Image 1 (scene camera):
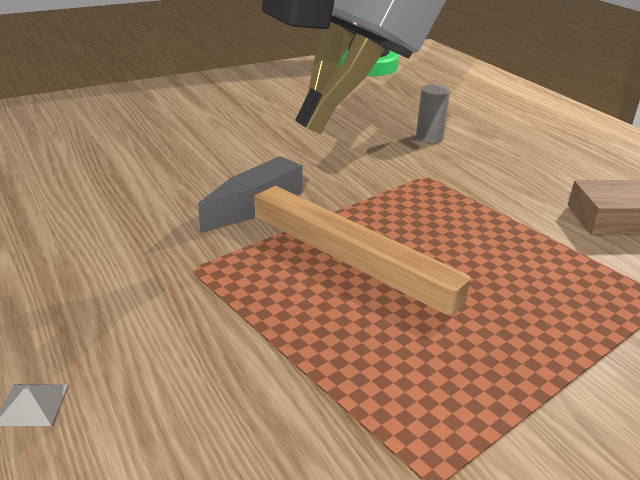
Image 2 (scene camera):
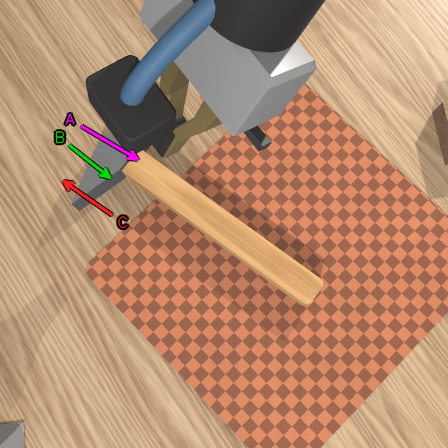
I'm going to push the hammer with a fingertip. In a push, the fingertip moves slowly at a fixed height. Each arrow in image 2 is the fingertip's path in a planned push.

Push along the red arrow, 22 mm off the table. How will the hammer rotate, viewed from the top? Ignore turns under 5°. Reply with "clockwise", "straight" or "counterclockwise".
clockwise
